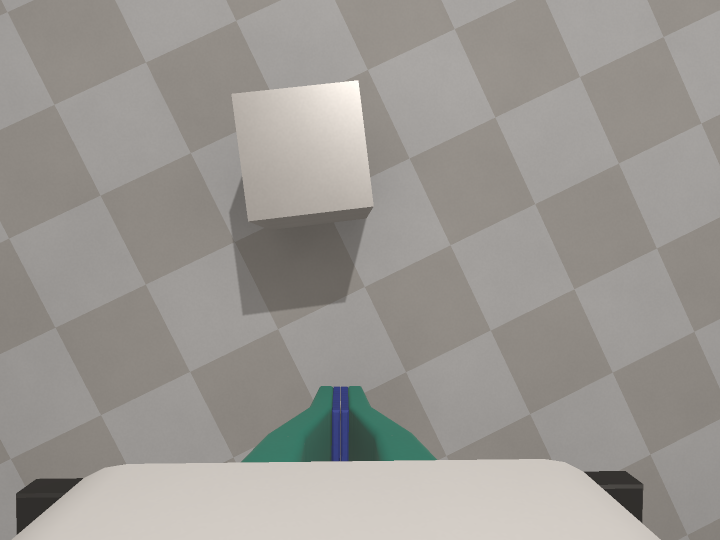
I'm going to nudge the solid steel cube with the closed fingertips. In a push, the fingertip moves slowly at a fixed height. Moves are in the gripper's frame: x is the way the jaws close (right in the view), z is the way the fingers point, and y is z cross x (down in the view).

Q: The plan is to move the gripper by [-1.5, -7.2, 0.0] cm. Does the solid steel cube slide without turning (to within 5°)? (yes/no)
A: no

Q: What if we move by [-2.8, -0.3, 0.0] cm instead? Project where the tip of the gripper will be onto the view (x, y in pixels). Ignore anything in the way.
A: [257, 405]

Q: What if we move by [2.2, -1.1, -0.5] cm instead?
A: [408, 386]

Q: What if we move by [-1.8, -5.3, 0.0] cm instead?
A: [287, 256]
